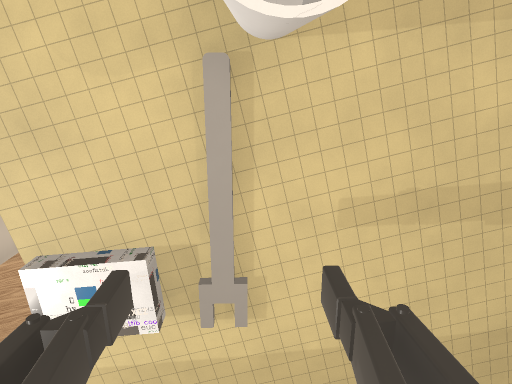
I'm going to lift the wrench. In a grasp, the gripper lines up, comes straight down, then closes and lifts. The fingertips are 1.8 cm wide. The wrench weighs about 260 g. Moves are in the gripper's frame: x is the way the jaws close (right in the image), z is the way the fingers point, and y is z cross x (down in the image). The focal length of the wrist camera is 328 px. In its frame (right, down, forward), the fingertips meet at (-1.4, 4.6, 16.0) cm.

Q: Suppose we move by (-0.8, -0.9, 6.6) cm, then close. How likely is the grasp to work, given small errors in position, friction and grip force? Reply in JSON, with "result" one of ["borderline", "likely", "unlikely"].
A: {"result": "unlikely"}

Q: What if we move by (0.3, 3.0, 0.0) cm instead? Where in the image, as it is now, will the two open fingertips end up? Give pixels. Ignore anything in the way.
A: (144, 339) and (324, 334)

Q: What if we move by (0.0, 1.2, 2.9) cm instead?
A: (150, 278) and (309, 275)

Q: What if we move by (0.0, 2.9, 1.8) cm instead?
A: (148, 315) and (311, 311)

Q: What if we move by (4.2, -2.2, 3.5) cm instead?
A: (221, 218) and (381, 215)

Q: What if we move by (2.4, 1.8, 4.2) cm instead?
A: (196, 275) and (342, 272)

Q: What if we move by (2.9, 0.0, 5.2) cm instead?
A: (204, 241) and (347, 238)

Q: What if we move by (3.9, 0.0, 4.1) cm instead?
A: (219, 249) and (369, 246)
